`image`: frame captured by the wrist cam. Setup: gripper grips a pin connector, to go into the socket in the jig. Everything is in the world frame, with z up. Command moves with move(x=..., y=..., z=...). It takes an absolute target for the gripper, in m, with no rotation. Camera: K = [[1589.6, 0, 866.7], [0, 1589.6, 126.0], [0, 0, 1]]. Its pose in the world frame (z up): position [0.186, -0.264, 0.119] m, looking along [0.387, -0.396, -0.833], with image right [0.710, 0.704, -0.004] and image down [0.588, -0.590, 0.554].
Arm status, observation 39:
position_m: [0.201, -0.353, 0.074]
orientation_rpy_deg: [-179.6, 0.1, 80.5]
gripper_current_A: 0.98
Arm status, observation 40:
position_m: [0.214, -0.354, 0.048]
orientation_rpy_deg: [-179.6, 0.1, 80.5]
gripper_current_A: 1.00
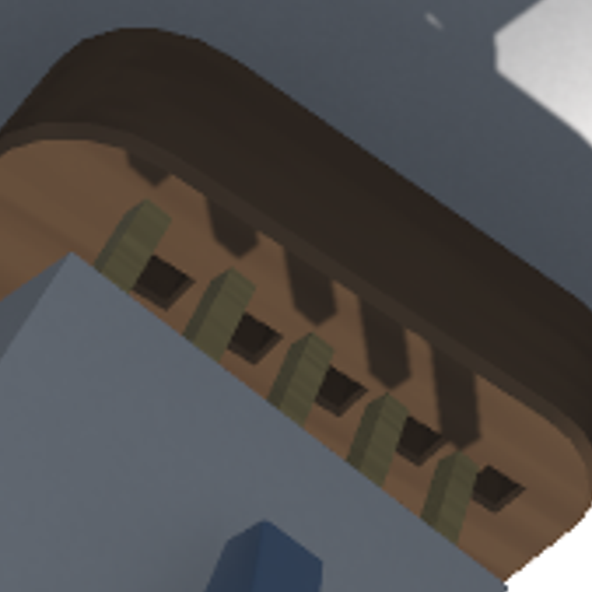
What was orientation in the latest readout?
[-179.6, 0.1, 80.5]
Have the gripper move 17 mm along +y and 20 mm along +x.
move(x=0.234, y=-0.337, z=0.048)
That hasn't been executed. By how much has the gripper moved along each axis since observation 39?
[0.013, -0.001, -0.026]
